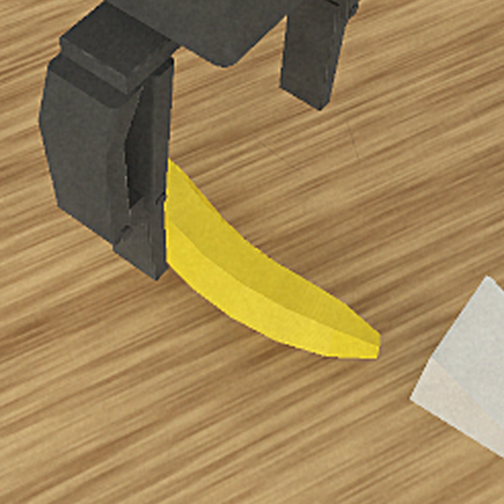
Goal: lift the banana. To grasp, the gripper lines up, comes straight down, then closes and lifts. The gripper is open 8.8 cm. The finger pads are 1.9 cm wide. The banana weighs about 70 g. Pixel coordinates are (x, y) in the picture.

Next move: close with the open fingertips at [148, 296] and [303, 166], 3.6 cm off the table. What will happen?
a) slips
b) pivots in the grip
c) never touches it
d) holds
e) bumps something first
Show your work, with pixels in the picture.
Way in: clear.
Between the pads: nothing. They close 0.8 cm short of it.
Answer: c
